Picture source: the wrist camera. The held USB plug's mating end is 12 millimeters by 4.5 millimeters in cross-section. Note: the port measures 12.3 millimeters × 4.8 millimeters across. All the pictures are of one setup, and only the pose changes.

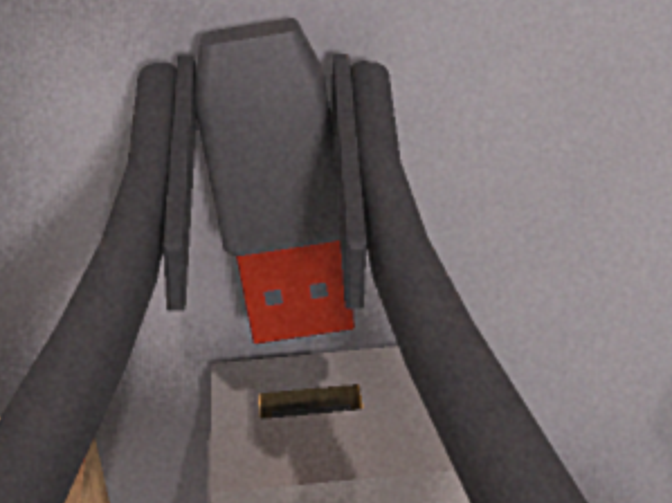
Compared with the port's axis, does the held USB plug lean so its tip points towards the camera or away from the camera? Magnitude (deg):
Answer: towards, 8.8 degrees

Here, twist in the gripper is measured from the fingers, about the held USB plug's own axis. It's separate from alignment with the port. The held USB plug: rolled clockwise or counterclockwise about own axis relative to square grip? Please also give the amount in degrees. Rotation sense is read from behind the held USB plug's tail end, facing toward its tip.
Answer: clockwise, 1.4 degrees

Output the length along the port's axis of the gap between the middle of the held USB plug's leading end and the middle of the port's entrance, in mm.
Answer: 10.6 mm

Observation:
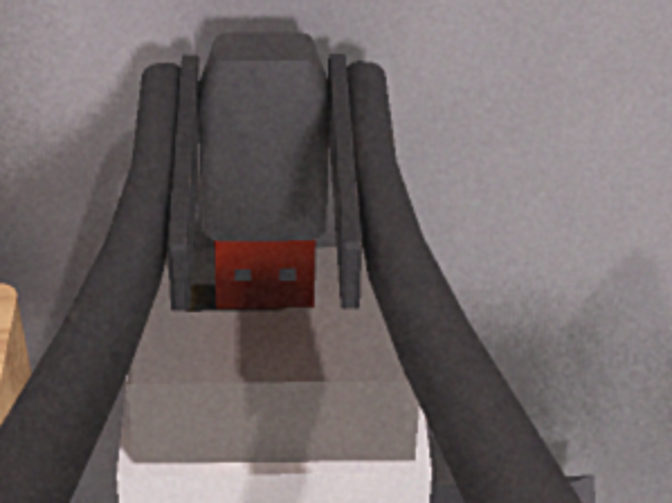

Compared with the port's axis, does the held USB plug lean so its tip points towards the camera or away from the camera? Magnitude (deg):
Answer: towards, 0.1 degrees

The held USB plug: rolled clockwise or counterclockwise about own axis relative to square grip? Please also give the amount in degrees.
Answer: 0.0 degrees

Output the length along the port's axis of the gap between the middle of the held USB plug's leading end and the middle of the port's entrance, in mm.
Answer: 0.2 mm

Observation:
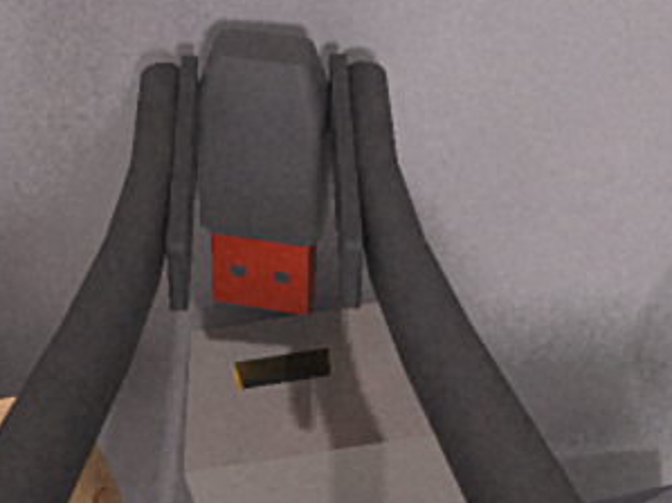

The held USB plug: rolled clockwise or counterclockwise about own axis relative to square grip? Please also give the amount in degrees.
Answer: clockwise, 13.8 degrees

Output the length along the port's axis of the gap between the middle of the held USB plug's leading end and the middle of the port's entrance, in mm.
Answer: 10.7 mm

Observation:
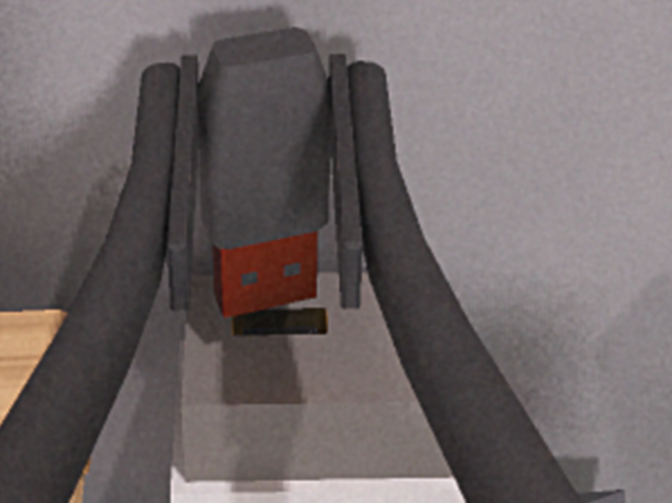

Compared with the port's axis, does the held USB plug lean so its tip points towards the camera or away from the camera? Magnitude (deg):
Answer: away, 0.4 degrees

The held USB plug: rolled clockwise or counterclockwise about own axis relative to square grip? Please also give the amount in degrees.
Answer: counterclockwise, 16.4 degrees

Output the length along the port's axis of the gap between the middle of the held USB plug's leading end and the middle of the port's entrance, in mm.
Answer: 8.1 mm

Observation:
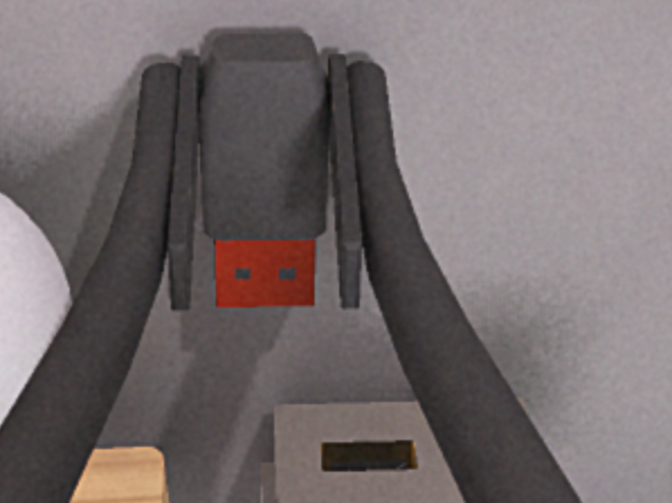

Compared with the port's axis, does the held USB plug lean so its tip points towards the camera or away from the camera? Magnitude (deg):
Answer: 0.0 degrees

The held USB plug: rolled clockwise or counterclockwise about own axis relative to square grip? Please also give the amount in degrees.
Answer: 0.0 degrees

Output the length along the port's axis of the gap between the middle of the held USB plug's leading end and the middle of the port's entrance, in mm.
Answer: 23.6 mm

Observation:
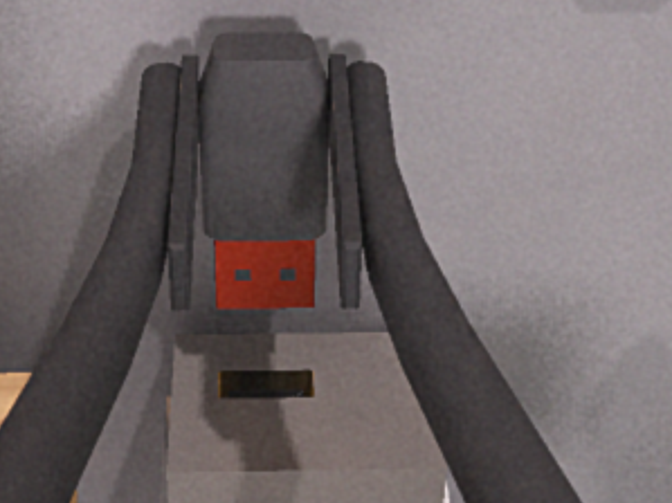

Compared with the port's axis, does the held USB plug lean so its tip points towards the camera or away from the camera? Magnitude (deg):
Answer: 0.0 degrees

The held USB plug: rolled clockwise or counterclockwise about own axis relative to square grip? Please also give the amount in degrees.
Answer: 0.0 degrees

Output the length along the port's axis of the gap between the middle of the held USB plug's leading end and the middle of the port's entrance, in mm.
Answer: 15.1 mm

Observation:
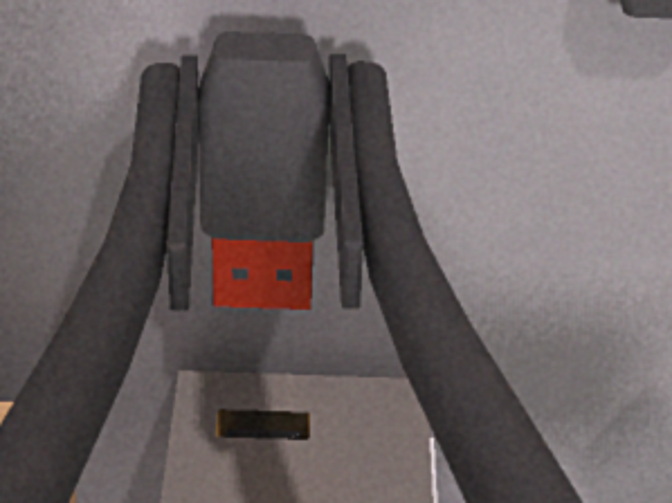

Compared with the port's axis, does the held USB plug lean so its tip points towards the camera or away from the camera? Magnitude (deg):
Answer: 0.0 degrees

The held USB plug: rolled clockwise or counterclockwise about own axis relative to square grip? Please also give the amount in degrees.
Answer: clockwise, 3.3 degrees

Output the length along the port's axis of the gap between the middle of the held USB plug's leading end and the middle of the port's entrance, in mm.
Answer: 22.6 mm

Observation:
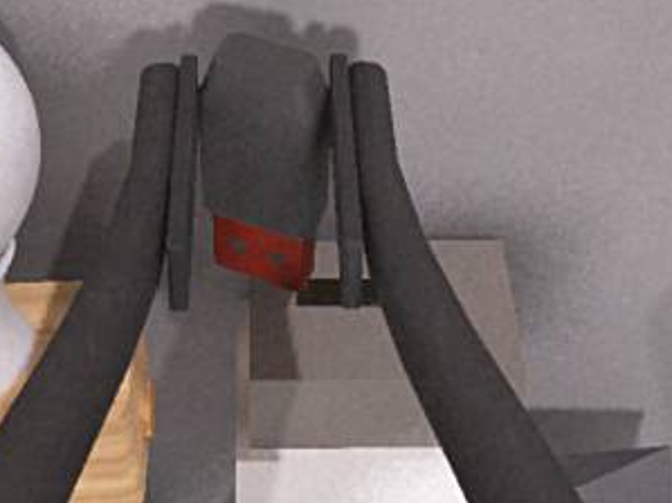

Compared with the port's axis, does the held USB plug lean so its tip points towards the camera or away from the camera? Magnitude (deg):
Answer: away, 5.8 degrees

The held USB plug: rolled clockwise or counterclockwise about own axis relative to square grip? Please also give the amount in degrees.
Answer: clockwise, 23.3 degrees

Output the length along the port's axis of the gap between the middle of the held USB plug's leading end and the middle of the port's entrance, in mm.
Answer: 5.7 mm
